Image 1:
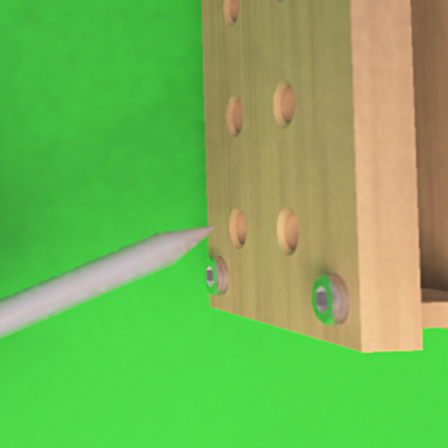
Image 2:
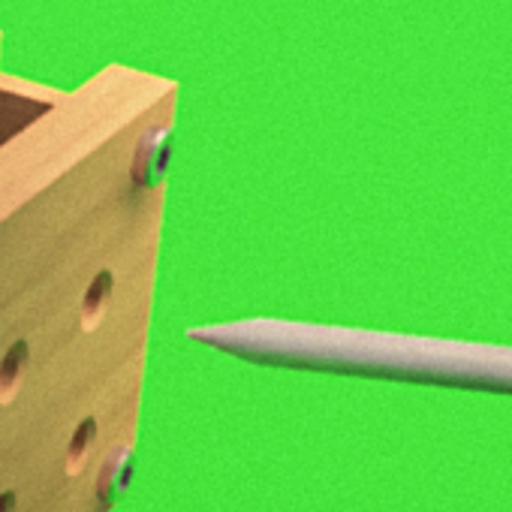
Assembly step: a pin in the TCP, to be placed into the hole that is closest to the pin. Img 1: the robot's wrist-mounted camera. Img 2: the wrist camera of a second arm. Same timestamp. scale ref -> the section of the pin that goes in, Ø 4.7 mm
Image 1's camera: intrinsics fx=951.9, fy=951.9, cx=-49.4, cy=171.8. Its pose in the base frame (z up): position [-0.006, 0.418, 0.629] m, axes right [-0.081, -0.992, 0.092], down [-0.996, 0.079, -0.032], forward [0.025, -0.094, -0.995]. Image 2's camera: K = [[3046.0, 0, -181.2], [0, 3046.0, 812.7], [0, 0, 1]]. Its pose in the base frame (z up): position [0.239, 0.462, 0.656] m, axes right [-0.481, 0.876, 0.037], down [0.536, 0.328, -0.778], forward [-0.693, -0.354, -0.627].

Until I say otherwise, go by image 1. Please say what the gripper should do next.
Tilt the pin's back end 21.0° up in the image, pivoting on its leading end. Move the pin 0.6 mm down in the image. Then guide it straight in.
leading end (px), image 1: x=212, y=228
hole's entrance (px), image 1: x=287, y=231
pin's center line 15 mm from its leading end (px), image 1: x=111, y=271
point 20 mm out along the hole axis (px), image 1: x=142, y=234
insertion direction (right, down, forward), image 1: [1.00, -0.02, 0.09]
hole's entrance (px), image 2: x=96, y=300
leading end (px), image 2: x=187, y=333
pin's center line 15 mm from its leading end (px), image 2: x=339, y=351
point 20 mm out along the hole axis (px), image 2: x=276, y=360
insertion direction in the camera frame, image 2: [-0.84, -0.36, 0.40]
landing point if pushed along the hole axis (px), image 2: x=93, y=302
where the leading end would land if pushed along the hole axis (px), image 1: x=287, y=226
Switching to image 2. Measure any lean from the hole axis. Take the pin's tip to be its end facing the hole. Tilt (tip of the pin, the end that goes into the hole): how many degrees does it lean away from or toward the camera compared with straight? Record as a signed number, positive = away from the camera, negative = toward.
-17.7°
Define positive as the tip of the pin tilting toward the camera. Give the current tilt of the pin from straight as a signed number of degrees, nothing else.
17.7
